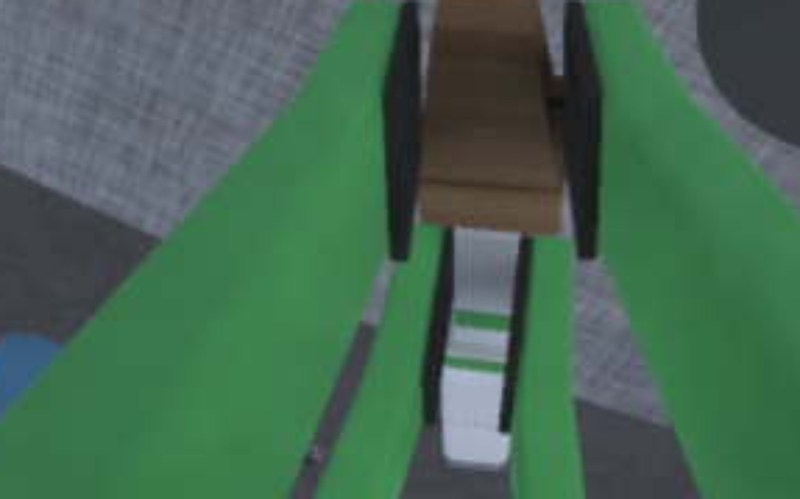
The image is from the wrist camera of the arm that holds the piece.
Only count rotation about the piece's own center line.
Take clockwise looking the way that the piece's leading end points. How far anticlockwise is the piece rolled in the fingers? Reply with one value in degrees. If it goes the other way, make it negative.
-7
